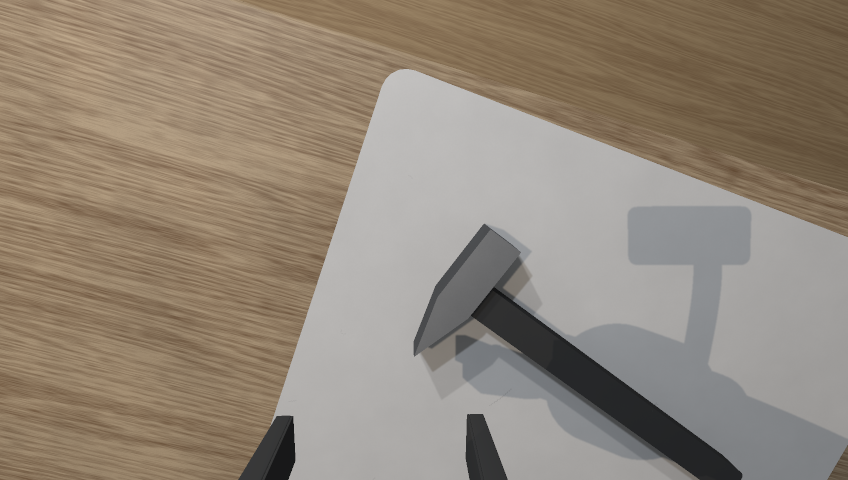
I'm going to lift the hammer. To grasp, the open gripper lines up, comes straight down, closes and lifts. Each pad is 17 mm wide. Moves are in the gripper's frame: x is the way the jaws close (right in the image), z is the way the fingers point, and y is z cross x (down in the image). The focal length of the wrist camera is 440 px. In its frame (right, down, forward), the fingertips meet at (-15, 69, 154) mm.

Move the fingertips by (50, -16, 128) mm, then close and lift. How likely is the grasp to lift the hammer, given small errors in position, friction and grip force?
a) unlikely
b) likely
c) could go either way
c
